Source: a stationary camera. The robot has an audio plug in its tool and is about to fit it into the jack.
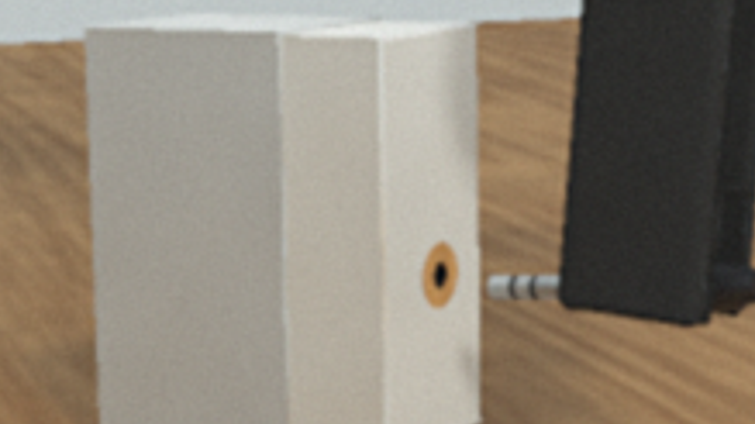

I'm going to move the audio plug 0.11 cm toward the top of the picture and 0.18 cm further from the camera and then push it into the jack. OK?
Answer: Not yet. Swing the audio plug's rear end 4° toward the bottom of the picture and 5° further from the camera, pivoting on its tip. Then make that move, and push it straight in.
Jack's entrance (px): (440, 275)
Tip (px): (491, 287)
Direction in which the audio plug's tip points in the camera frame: [-0.75, -0.01, 0.66]
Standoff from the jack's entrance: 1.02 cm
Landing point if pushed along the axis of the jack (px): (433, 282)
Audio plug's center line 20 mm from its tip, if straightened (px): (612, 298)
